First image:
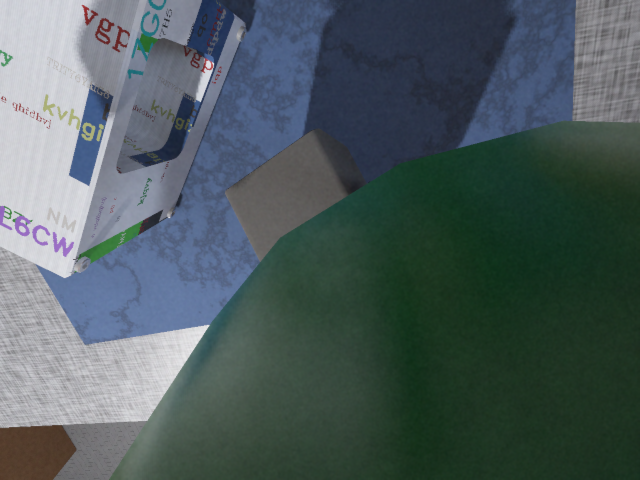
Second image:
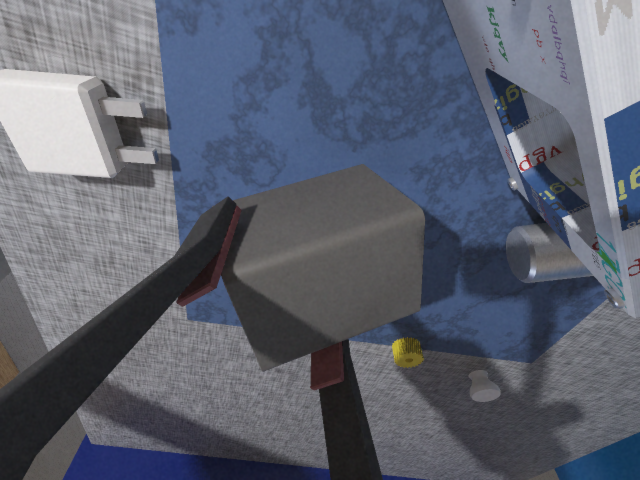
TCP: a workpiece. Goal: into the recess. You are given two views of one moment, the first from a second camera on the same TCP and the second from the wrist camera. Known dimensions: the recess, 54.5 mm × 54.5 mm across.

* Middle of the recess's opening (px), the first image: (170, 111)
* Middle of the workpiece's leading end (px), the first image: (290, 168)
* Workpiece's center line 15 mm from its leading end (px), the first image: (305, 196)
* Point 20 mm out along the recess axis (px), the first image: (211, 134)
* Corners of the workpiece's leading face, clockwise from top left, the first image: (220, 193), (316, 126), (348, 147), (274, 195)
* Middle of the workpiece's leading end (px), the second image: (389, 235)
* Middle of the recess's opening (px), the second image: (537, 155)
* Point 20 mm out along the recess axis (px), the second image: (478, 185)
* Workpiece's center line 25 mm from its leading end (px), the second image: (333, 253)
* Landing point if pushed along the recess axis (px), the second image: (536, 161)
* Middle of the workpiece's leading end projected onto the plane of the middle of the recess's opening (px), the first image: (176, 102)
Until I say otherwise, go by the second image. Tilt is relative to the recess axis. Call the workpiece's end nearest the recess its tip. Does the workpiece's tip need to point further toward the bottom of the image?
No
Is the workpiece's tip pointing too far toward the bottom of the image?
Yes
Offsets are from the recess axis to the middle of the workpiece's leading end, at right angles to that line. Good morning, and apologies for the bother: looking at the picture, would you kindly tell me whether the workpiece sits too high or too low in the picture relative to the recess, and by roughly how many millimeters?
Too low, by 2 mm
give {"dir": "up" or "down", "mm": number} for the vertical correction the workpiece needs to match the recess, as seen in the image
{"dir": "up", "mm": 2}
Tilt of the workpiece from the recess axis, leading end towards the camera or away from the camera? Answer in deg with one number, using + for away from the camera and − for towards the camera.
34
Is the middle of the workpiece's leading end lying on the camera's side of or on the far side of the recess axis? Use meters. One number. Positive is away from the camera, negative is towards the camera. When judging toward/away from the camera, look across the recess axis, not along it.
0.005
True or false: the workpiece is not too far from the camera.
False
